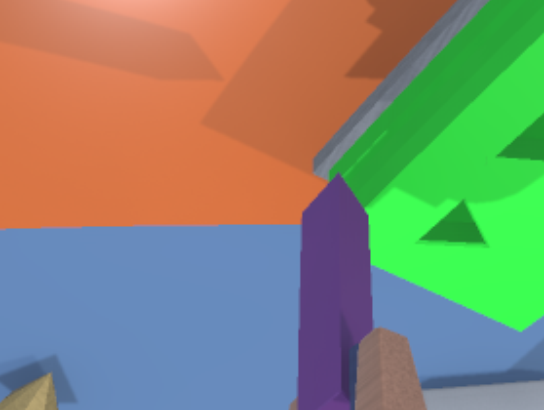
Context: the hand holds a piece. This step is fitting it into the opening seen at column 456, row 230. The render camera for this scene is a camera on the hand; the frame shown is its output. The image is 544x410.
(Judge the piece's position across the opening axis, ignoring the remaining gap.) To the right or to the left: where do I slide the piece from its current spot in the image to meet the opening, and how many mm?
To the right, 22 mm
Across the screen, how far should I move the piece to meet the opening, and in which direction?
22 mm to the right
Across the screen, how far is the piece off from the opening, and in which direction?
22 mm to the left
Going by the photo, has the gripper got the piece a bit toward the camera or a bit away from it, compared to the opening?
A bit toward the camera, 12 mm.
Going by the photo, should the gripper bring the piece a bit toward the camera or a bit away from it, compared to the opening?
A bit away from the camera, 12 mm.
